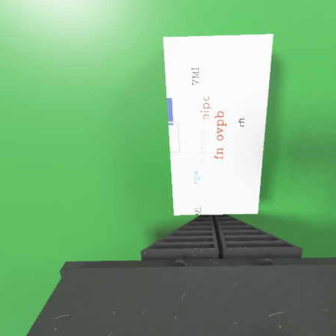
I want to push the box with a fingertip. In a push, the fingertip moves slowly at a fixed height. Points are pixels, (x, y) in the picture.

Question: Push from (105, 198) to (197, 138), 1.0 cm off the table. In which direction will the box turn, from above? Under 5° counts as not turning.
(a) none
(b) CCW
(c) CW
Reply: b
